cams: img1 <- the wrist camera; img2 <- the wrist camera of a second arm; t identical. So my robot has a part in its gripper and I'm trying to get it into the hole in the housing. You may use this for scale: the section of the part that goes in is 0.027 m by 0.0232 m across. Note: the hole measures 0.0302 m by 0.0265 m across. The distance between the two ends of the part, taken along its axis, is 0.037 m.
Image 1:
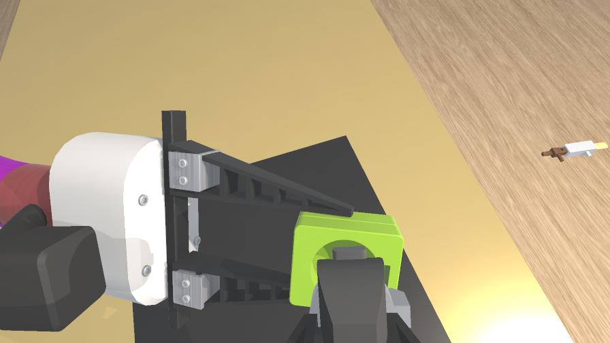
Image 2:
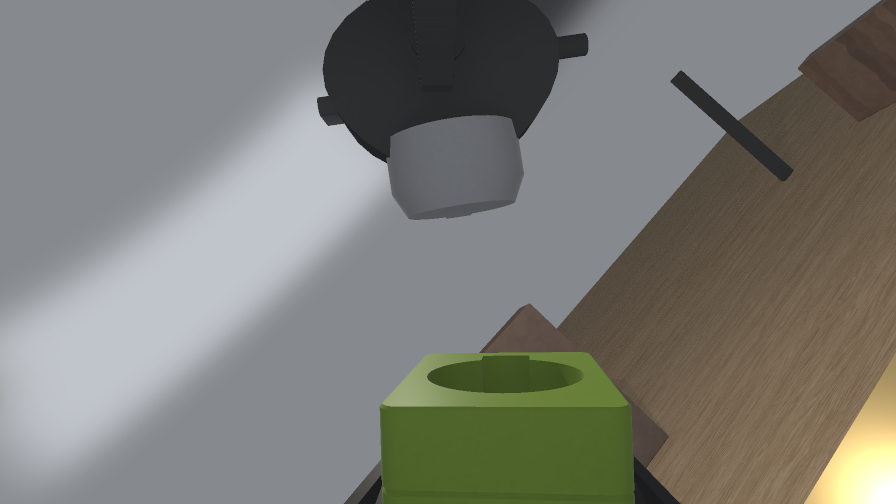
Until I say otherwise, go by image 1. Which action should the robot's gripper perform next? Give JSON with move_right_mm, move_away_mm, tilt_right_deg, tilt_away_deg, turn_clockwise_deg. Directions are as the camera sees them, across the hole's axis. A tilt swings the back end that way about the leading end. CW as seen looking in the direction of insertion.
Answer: {"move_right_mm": -1.6, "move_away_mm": 6.3, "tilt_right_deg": 0, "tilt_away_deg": 7, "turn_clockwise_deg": 9}
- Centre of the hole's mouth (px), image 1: (344, 271)
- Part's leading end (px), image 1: (350, 296)
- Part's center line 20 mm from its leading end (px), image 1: (353, 331)
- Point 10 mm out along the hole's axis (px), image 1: (345, 285)
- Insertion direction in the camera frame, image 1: [0.09, -0.20, 0.97]
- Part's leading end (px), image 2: (461, 210)
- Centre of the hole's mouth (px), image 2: (504, 373)
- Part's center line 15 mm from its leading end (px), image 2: (448, 126)
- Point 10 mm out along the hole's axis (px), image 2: (502, 315)
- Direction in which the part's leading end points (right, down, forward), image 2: [0.15, 0.99, -0.02]
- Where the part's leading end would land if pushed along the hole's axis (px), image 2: (466, 373)
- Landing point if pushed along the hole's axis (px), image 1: (348, 256)
